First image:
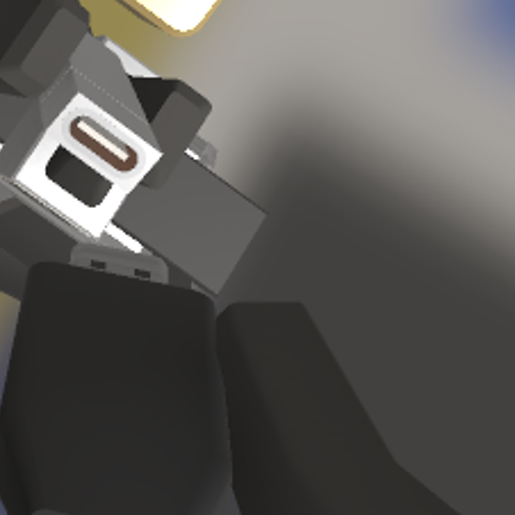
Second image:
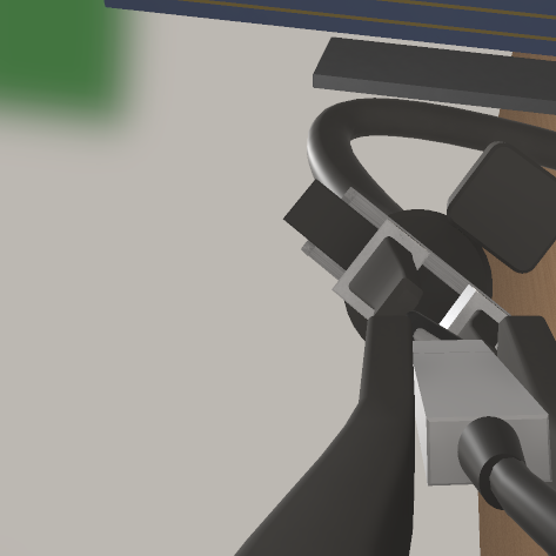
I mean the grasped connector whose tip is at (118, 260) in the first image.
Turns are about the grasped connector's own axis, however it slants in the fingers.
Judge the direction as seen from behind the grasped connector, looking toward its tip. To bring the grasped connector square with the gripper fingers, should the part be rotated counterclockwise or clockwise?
Counterclockwise
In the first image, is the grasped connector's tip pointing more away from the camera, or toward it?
Away
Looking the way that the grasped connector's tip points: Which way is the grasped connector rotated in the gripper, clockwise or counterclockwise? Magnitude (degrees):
Clockwise, 8°
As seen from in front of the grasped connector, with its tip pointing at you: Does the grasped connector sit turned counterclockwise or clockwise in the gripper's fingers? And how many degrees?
Counterclockwise, 8°
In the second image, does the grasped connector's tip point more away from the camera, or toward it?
Toward
